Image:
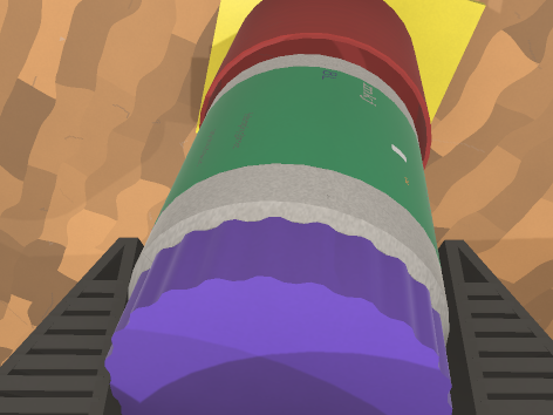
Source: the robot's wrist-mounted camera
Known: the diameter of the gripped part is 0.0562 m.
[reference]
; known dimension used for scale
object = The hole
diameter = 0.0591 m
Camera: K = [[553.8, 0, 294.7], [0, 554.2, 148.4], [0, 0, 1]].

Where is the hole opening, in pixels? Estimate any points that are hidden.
[313, 144]
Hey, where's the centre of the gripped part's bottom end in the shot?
[309, 150]
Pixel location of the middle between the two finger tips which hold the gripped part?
[291, 251]
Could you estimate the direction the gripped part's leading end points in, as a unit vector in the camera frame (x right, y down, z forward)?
[0.09, -0.54, 0.84]
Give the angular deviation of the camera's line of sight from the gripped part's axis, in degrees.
33
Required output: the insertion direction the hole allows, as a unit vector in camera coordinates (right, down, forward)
[0.09, -0.54, 0.84]
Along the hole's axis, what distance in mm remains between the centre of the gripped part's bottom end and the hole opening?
1.9 mm
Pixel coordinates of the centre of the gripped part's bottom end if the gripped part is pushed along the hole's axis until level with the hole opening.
[309, 147]
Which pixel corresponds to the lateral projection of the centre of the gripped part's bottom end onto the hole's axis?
[312, 147]
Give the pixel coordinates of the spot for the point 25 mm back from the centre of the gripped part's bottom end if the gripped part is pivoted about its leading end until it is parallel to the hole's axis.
[300, 210]
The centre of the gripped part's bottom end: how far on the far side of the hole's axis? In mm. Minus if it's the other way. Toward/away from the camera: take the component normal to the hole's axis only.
1.1
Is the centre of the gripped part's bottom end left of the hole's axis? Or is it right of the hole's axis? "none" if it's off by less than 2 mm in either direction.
none
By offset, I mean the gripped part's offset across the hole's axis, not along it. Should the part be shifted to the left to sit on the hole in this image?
No
